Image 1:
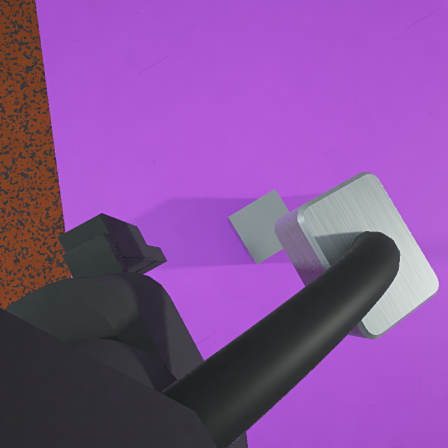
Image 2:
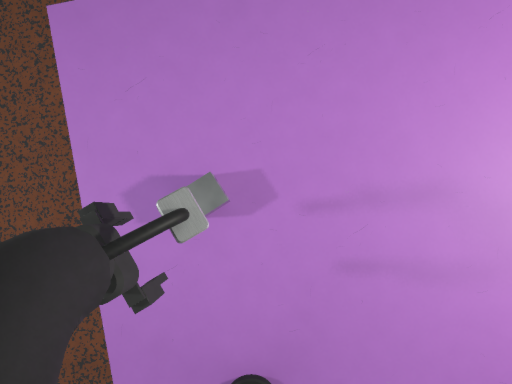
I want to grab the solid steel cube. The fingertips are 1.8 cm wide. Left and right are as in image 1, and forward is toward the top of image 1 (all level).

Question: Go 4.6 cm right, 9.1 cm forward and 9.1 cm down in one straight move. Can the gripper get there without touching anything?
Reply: Yes.
